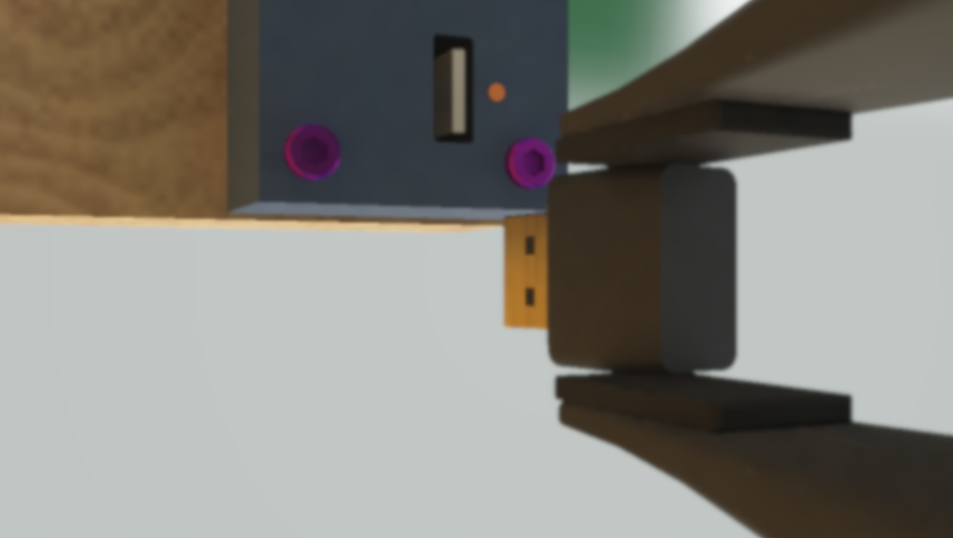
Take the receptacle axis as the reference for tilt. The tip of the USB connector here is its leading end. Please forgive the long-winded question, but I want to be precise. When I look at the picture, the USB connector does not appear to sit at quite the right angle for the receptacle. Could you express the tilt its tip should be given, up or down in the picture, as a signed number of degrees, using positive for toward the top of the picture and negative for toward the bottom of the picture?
-2°
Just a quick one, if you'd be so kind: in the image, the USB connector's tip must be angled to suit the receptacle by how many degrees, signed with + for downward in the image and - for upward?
+2°
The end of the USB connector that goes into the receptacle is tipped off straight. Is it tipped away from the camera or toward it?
toward
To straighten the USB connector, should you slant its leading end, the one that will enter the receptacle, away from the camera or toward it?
away
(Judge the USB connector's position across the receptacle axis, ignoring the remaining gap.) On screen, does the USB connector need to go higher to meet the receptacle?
Yes
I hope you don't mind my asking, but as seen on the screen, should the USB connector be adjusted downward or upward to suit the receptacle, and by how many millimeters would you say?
Upward, 21.4 mm
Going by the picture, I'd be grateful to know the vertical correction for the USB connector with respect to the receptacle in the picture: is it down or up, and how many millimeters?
Up, 21.4 mm
